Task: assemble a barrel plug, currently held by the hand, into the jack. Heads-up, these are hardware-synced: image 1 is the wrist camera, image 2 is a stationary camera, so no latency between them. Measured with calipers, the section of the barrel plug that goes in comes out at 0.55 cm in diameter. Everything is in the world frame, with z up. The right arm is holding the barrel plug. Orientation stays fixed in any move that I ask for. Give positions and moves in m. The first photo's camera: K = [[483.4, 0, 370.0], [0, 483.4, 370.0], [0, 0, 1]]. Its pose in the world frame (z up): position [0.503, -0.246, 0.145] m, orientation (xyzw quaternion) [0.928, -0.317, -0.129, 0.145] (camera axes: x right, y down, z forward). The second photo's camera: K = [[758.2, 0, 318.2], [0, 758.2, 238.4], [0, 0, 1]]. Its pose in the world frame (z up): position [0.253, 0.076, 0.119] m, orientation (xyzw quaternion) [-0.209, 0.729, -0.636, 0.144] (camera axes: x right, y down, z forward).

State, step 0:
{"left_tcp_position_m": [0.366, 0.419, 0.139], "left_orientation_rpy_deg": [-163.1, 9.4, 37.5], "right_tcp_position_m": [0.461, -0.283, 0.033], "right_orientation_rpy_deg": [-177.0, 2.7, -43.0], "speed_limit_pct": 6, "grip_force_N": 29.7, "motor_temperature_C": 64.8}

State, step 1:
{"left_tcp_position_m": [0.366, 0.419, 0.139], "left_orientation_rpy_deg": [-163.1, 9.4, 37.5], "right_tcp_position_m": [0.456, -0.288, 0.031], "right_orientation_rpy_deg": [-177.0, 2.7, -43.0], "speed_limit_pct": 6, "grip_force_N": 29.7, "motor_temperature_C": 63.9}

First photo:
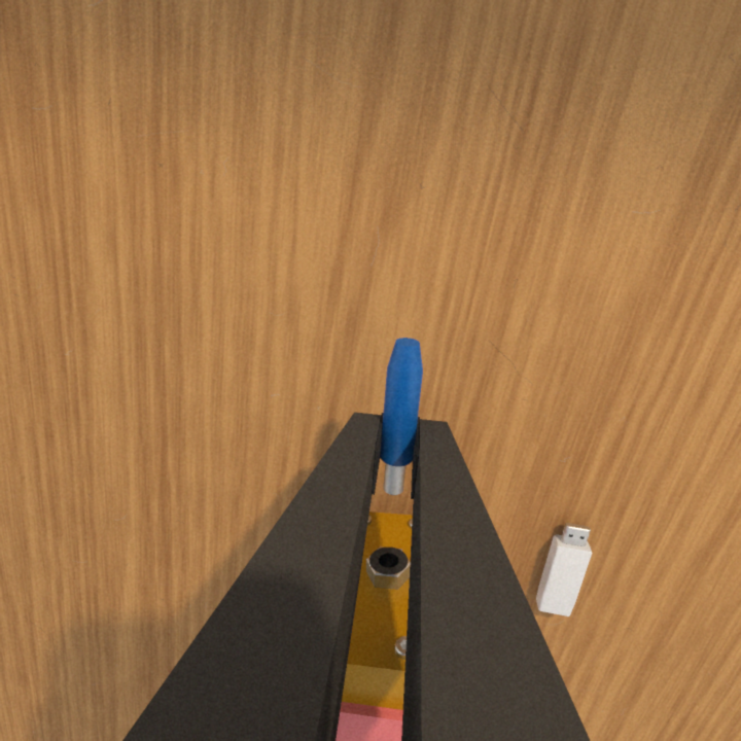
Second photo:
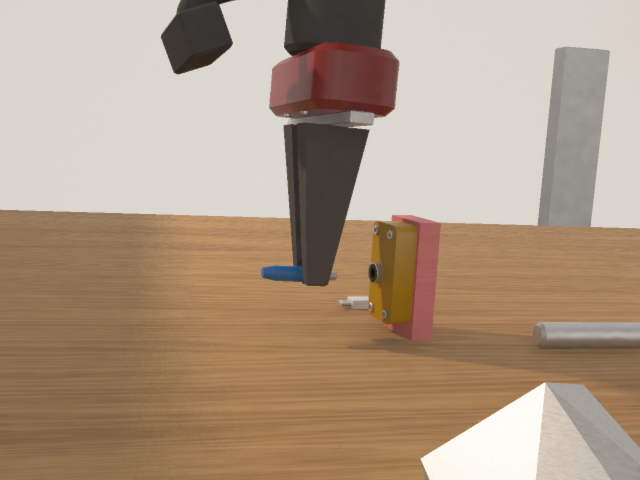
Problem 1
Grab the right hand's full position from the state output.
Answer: [0.456, -0.288, 0.031]

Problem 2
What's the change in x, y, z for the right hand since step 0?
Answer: [-0.005, -0.005, -0.002]
